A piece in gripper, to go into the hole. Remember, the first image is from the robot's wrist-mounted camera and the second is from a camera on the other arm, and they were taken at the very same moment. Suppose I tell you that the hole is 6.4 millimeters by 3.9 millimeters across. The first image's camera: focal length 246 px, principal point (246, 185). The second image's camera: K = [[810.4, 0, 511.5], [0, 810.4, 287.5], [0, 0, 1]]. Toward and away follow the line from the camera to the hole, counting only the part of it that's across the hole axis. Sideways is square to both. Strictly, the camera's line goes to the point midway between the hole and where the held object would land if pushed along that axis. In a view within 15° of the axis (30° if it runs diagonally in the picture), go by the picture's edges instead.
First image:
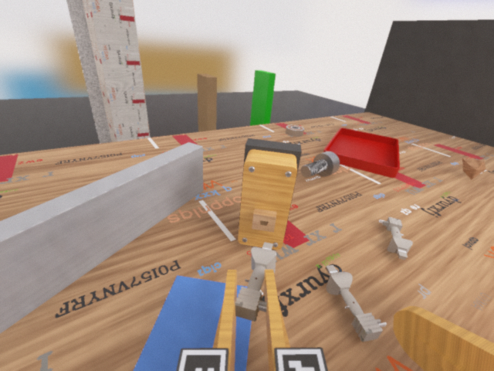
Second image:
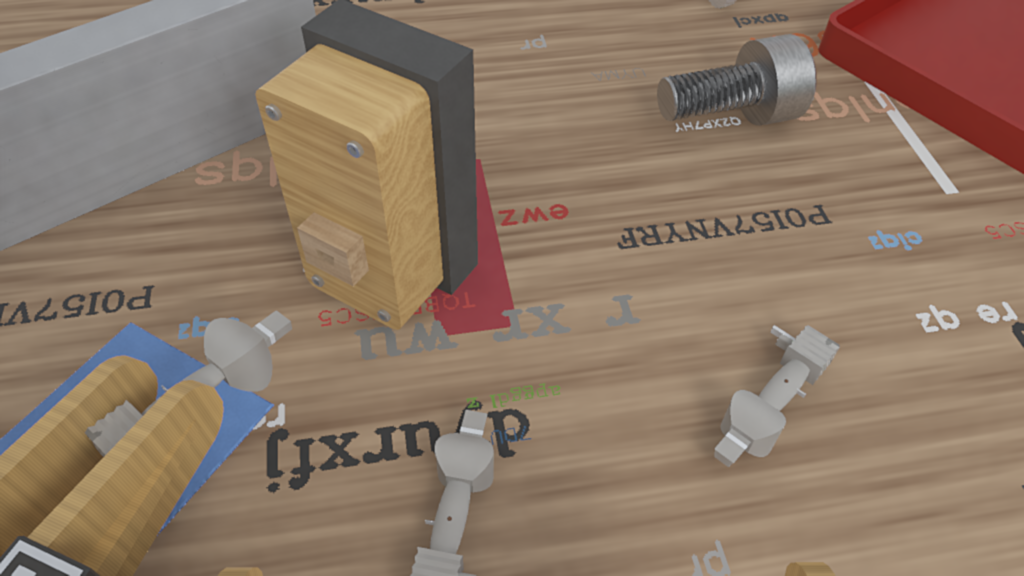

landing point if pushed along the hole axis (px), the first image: (270, 224)
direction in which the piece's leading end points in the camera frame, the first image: [0.30, -0.44, 0.85]
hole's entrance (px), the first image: (263, 223)
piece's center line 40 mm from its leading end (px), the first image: (250, 296)
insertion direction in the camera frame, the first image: [0.14, -0.49, 0.86]
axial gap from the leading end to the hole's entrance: 21 mm

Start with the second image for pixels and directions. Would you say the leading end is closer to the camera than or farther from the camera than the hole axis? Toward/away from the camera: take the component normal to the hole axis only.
closer

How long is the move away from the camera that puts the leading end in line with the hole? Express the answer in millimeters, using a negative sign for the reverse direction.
3
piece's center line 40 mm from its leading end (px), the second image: (143, 426)
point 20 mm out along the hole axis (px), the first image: (261, 242)

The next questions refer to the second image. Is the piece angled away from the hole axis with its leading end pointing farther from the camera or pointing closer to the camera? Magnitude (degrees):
closer, 4°

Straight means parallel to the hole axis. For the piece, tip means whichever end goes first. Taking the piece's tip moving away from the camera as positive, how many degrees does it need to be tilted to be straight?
4°
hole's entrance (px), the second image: (325, 257)
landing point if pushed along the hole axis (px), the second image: (340, 264)
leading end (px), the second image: (285, 320)
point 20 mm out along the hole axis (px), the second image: (274, 308)
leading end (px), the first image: (268, 244)

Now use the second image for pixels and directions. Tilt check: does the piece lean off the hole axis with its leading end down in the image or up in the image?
down
